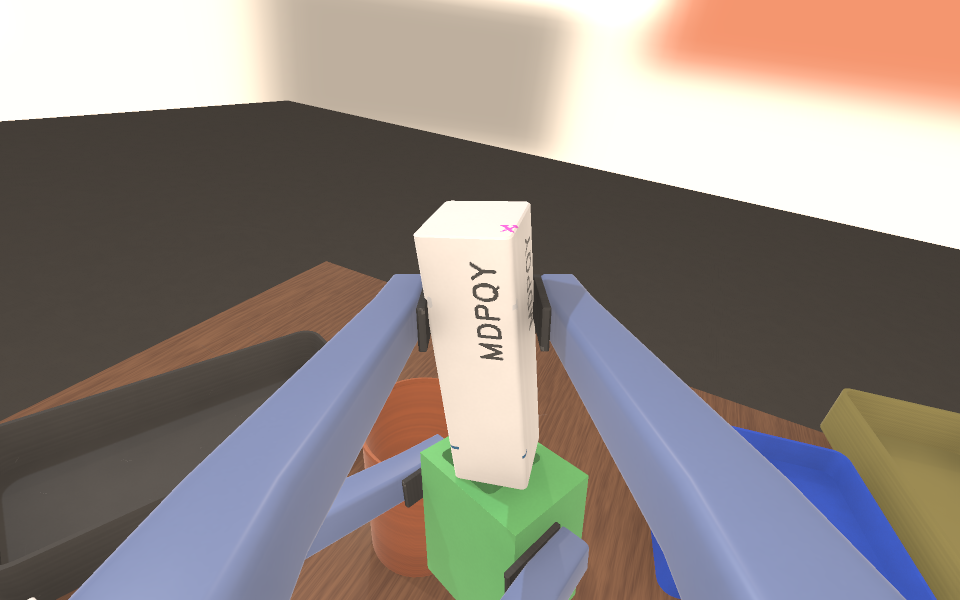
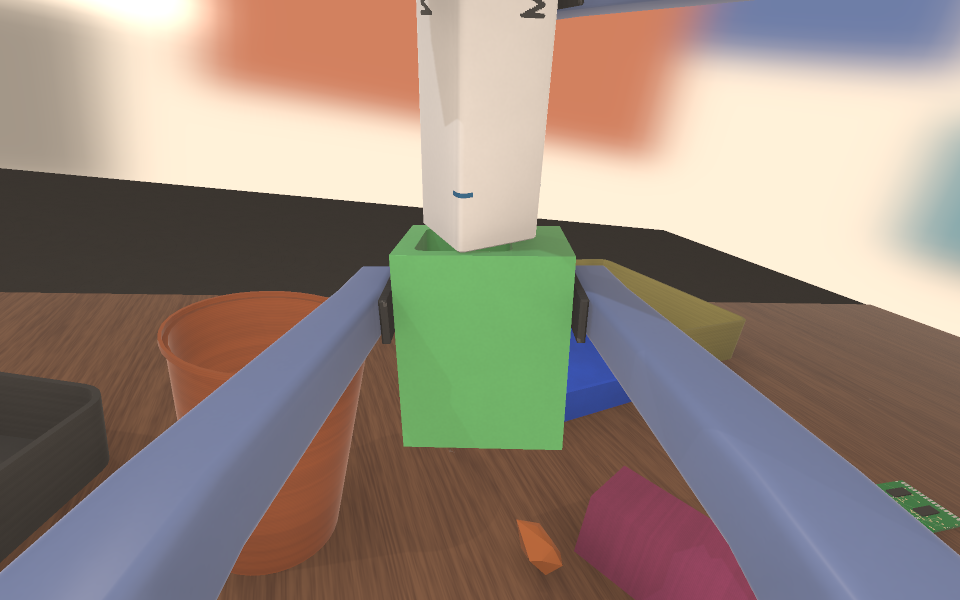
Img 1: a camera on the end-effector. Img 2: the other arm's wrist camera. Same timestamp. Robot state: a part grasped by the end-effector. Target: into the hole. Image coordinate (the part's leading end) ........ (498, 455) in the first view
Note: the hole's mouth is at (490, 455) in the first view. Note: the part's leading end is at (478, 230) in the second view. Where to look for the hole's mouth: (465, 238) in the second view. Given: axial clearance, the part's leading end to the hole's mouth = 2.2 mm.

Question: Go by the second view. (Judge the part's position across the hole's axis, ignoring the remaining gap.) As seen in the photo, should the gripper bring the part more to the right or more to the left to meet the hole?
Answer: It should bring it more to the left.
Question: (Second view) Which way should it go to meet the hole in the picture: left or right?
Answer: Left
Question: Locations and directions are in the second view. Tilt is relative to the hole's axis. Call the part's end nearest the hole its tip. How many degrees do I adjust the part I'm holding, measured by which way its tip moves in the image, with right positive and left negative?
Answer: 2°
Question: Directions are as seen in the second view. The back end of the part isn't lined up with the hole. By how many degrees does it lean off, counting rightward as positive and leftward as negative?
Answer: +2°
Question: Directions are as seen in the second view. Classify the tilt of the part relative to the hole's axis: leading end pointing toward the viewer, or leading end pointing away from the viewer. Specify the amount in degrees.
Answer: 9° away
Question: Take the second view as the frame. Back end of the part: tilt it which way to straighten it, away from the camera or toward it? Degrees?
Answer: Away from the camera, 9°
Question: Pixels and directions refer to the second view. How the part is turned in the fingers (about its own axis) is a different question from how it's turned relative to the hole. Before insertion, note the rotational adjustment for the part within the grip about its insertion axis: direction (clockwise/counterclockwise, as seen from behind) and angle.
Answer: Counterclockwise, 16°
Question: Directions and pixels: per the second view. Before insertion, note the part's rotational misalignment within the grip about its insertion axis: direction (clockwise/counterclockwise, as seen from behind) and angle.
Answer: Clockwise, 16°
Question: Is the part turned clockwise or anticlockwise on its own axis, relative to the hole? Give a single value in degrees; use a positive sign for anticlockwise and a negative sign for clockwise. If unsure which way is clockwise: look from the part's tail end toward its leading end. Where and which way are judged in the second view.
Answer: 31
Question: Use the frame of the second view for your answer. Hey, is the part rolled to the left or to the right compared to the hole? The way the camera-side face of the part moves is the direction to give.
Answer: right
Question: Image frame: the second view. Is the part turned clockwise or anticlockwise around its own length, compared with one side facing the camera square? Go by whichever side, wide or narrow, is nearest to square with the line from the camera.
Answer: anticlockwise
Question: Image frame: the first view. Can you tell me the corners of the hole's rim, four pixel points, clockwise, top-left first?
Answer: (439, 454), (492, 422), (543, 457), (489, 496)
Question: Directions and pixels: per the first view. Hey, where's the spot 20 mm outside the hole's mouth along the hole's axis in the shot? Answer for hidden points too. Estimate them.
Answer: (491, 404)
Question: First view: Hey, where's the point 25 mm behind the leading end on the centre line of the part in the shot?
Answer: (492, 396)
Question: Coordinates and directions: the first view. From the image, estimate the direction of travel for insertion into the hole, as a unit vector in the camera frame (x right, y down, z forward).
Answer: [0.00, 0.92, 0.39]
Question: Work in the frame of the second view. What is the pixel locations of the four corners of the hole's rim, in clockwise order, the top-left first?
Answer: (427, 228), (510, 228), (512, 251), (412, 250)
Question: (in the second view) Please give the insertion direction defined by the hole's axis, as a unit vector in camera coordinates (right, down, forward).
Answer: [0.00, 0.93, 0.36]
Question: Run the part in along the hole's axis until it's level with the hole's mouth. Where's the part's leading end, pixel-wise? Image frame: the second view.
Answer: (478, 238)
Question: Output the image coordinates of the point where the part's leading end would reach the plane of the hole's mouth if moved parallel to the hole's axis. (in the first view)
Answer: (498, 460)
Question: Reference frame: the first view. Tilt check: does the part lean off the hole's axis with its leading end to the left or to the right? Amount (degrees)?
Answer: 5° right
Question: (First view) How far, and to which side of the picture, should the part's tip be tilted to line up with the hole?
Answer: 5° to the left
